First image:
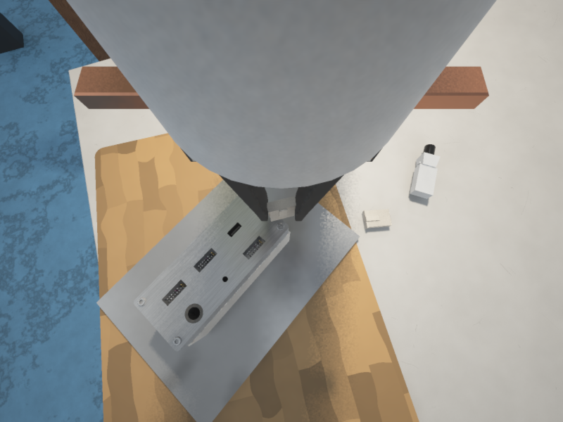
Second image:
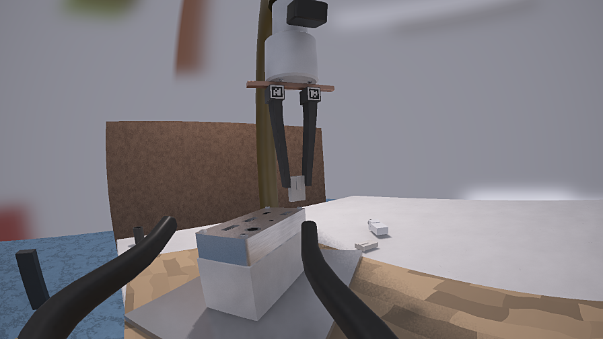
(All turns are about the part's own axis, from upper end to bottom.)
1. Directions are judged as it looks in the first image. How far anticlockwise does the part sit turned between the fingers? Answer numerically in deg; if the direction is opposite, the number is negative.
14.9
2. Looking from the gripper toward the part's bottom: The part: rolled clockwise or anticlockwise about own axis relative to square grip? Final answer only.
anticlockwise
